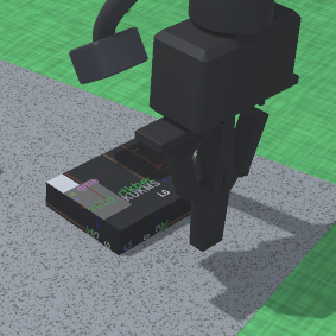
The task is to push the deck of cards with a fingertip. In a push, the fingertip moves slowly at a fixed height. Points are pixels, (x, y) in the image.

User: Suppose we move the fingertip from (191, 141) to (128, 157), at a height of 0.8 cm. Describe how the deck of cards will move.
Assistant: It slides, and turns counterclockwise by about 20° (seen from above).
